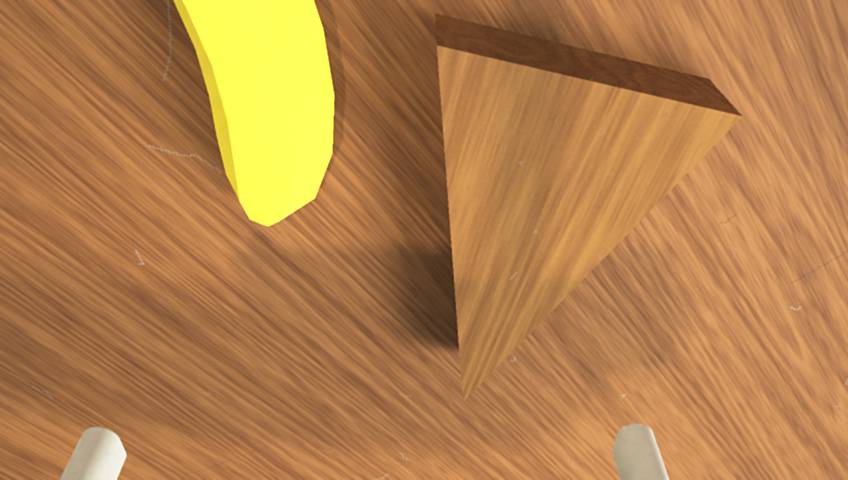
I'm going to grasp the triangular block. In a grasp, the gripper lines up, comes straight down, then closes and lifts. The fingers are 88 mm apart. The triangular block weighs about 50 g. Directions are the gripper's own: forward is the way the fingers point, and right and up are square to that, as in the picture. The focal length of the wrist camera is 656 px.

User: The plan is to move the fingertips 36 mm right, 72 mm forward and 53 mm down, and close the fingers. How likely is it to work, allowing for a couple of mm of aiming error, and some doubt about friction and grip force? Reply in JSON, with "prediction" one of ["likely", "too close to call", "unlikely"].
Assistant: {"prediction": "likely"}

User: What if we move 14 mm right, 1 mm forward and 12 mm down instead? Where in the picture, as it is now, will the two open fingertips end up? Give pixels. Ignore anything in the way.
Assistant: (218, 475) and (675, 472)

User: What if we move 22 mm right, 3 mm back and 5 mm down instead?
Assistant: (246, 473) and (732, 470)

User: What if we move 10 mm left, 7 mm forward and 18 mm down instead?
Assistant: (114, 467) and (543, 465)
